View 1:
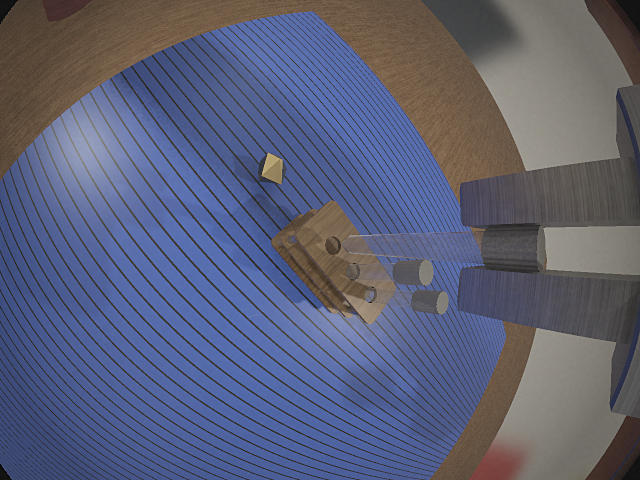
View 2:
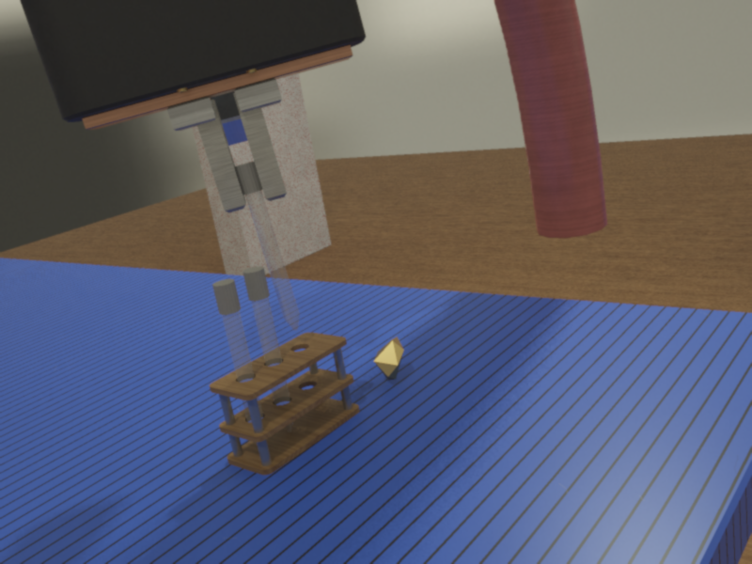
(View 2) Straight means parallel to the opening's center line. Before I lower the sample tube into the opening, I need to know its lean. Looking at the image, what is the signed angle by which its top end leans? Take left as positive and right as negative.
5°
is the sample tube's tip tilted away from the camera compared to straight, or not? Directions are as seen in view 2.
no
